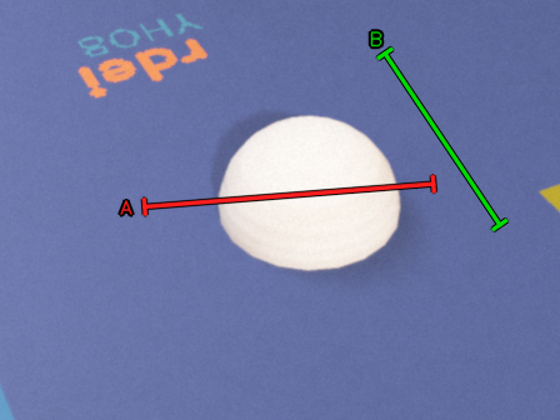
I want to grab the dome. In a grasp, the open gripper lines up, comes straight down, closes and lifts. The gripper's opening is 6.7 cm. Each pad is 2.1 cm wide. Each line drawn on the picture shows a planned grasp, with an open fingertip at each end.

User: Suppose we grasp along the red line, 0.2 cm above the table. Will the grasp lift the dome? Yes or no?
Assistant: Yes
